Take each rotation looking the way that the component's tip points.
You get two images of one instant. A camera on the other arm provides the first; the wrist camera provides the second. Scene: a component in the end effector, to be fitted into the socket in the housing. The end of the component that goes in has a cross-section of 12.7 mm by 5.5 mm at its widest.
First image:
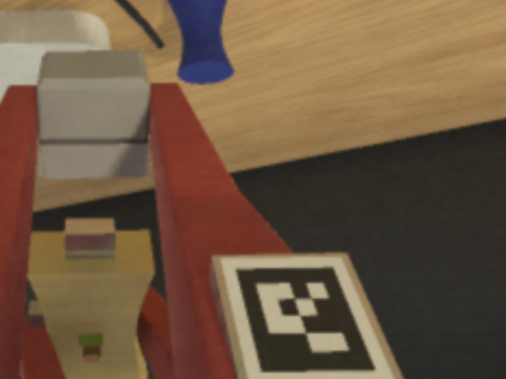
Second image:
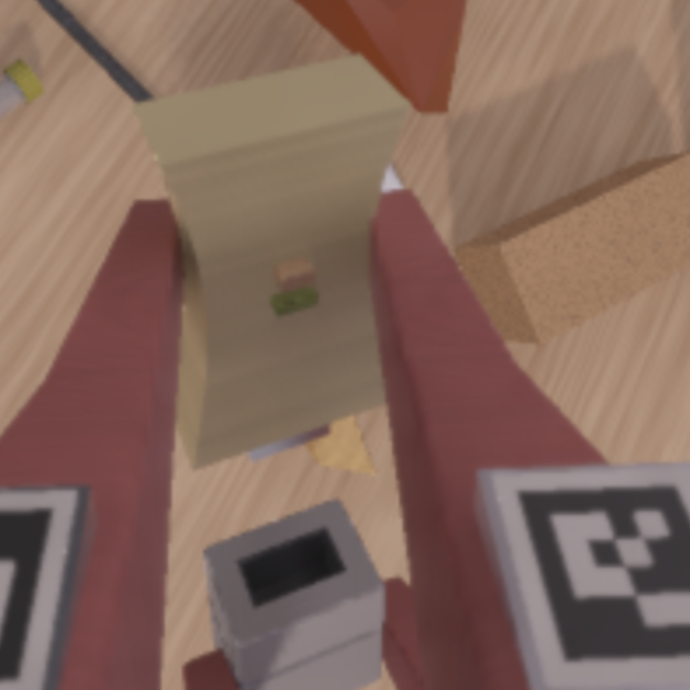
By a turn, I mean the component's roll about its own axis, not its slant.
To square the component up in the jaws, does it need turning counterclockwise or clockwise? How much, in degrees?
19.7° clockwise

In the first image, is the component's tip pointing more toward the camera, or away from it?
Toward
